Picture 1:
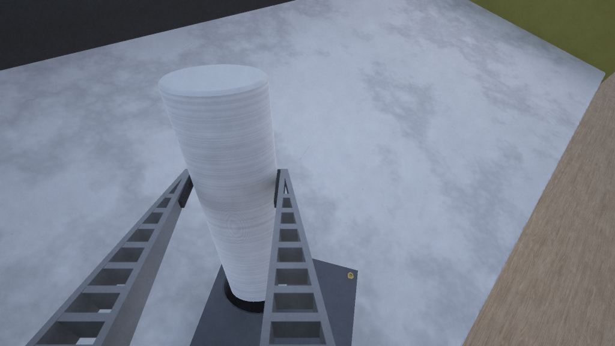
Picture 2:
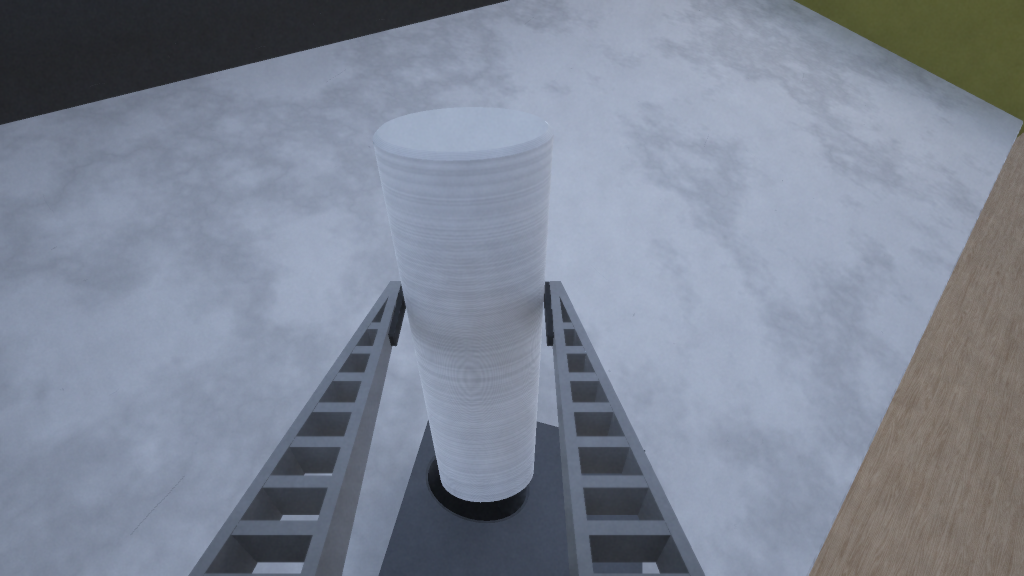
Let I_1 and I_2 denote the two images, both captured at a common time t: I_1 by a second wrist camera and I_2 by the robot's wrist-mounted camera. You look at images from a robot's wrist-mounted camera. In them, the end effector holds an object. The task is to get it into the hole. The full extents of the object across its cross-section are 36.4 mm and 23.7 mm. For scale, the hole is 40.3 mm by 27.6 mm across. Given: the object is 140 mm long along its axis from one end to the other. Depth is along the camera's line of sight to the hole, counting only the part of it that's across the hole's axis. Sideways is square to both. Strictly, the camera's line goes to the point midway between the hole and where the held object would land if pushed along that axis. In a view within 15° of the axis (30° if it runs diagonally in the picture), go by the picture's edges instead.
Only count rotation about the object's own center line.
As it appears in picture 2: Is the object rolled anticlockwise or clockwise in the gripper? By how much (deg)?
anticlockwise, 5.1°
